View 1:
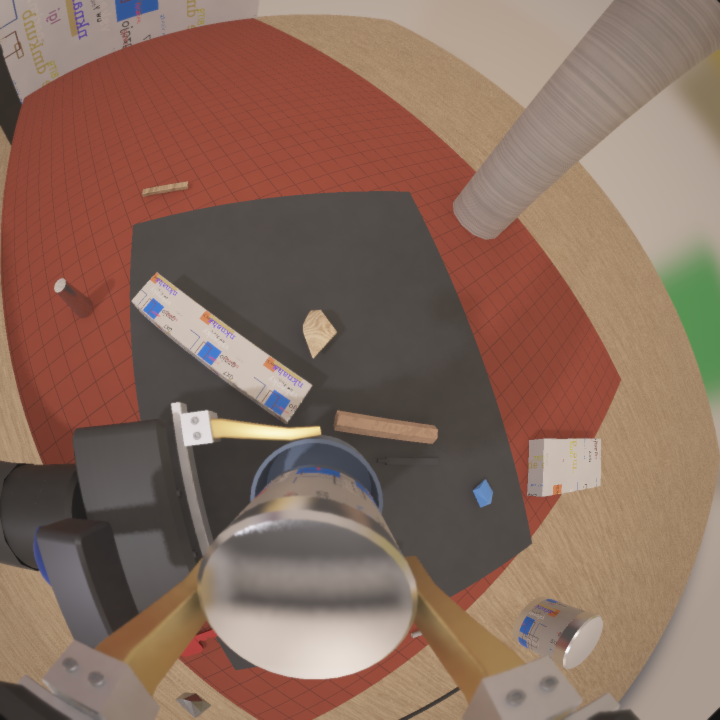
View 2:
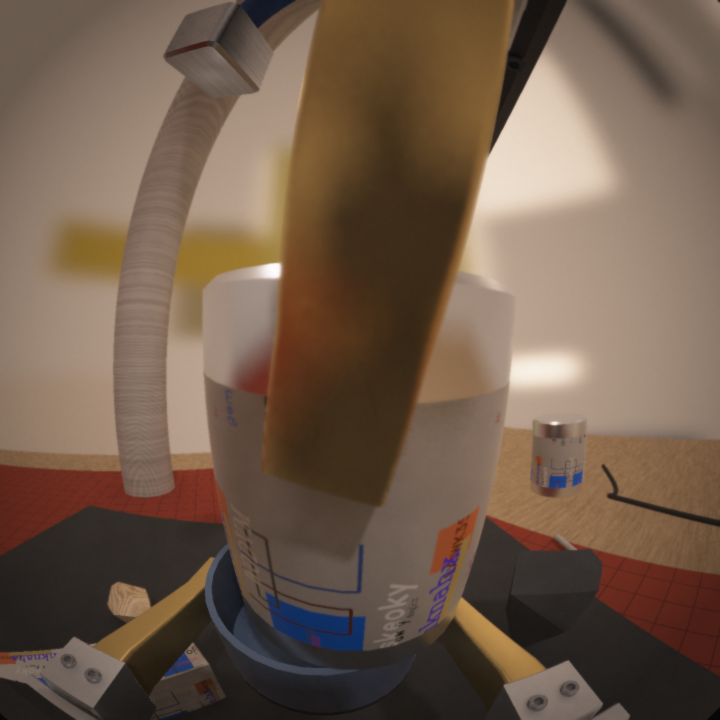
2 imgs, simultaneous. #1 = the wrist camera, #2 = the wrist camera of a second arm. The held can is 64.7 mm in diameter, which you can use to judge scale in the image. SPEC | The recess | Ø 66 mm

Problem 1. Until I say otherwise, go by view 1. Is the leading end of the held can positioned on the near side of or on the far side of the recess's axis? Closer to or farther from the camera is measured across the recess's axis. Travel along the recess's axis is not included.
far side
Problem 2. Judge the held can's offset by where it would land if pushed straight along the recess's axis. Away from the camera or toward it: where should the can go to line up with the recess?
Toward it
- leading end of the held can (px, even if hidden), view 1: (316, 522)
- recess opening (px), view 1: (316, 503)
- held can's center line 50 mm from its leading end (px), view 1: (311, 563)
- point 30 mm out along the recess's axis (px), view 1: (312, 522)
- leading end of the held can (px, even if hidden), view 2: (351, 582)
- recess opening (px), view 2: (318, 577)
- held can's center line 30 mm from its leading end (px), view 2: (353, 507)
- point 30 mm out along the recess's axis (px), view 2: (314, 502)
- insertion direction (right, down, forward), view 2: [-0.03, 0.99, 0.13]
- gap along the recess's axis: 0.2 mm
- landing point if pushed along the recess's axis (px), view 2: (351, 582)
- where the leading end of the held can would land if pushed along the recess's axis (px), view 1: (316, 522)
